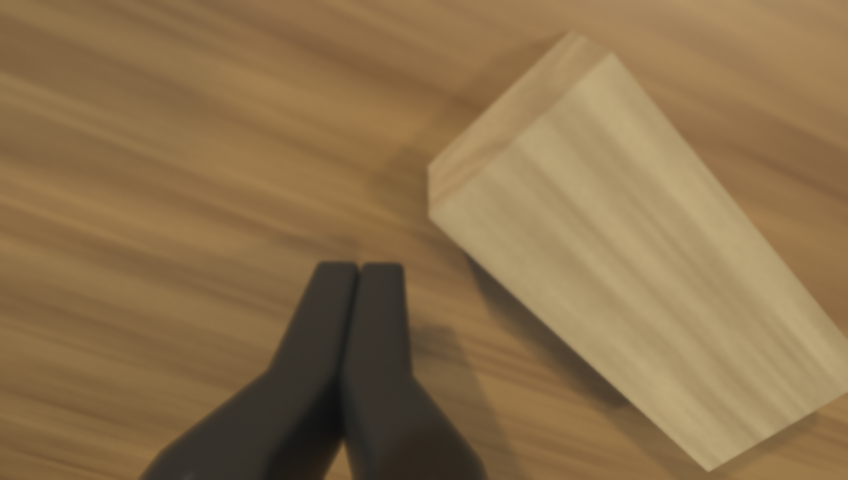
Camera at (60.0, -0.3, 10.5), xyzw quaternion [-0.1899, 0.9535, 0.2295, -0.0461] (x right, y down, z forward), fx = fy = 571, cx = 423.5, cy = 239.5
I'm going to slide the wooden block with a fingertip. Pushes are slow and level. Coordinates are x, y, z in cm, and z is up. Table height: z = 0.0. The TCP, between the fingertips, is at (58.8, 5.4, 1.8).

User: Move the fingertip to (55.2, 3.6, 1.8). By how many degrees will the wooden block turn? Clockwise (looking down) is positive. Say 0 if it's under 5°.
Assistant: 19

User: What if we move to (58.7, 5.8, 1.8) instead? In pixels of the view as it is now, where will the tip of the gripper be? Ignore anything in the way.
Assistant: (361, 321)

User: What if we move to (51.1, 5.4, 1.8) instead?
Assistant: (716, 423)

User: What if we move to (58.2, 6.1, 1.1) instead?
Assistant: (381, 318)

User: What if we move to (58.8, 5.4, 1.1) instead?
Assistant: (364, 278)

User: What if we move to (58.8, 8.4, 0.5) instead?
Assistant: (321, 372)
